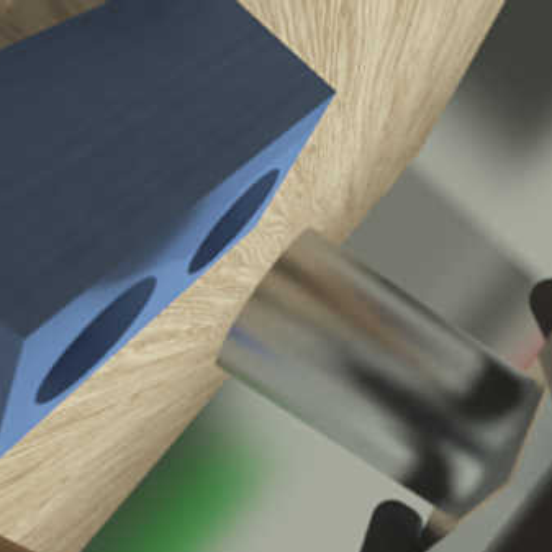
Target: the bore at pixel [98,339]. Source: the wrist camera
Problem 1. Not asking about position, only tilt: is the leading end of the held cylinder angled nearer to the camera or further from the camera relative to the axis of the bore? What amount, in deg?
5° further

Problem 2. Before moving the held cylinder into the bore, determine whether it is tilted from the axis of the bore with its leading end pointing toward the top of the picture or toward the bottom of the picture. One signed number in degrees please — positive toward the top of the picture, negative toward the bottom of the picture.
-5

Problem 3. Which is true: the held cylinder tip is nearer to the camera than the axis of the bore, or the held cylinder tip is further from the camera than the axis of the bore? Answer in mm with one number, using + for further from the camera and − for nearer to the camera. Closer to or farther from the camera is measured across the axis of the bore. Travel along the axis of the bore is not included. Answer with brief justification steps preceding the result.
Leading end at (266, 297), bore at (98, 339)
Gap along the axis ≈ 18.9 mm
Pushed straight in, it lands at (182, 229)
Its miss has a component of 12.5 px nearer to the camera
Scale that way ≈ 1.11 px/mm
Offset = 12.5 / 1.11 = 11.3 mm
Answer: -11.3

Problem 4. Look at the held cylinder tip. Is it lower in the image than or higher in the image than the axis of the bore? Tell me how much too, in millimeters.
25.6 mm higher

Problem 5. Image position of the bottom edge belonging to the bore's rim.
(39, 404)

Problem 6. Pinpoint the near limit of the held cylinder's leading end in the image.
(259, 282)

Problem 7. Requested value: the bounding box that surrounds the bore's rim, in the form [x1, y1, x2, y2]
[34, 276, 157, 404]

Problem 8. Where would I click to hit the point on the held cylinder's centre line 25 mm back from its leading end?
(377, 371)

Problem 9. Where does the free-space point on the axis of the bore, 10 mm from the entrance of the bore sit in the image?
(142, 373)

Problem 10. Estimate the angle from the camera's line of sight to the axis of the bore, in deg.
79
